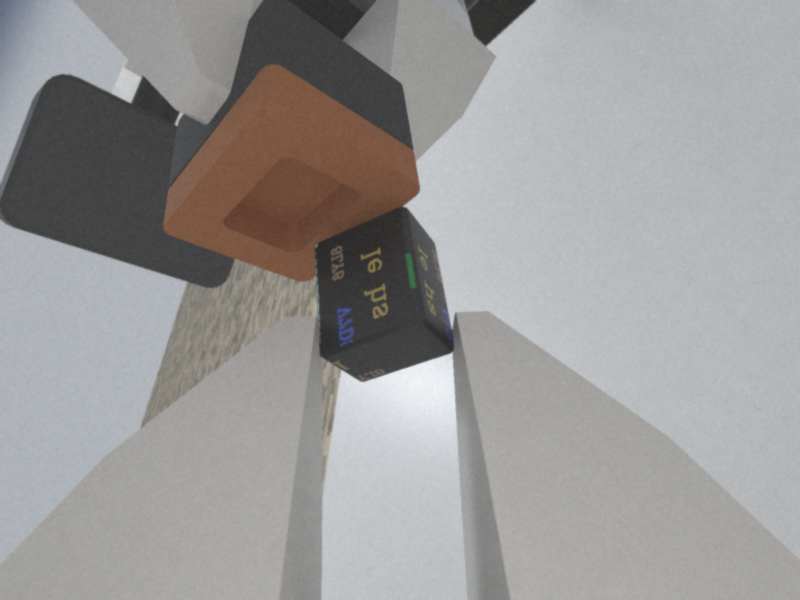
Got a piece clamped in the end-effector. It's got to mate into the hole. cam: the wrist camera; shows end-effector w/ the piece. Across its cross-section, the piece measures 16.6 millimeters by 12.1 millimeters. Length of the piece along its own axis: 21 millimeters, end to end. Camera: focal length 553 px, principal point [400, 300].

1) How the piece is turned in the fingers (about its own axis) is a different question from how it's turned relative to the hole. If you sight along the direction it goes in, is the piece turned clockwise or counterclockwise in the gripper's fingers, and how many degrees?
Counterclockwise, 27 degrees
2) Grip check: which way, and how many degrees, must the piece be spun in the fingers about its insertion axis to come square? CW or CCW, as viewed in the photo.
CW 27°
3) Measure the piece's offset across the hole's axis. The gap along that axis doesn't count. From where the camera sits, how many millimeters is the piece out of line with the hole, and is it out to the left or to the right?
12.9 mm, to the right
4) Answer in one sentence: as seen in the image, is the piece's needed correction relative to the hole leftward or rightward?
Its needed correction is leftward.
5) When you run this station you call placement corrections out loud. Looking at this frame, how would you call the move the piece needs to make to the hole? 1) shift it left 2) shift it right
1
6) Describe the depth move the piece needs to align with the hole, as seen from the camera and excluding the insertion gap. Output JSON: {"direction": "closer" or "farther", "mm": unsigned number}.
{"direction": "closer", "mm": 6.3}
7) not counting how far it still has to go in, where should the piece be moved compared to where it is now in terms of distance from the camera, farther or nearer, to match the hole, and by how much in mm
nearer, 6.3 mm
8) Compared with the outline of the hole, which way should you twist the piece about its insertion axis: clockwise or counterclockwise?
Twist it counterclockwise.
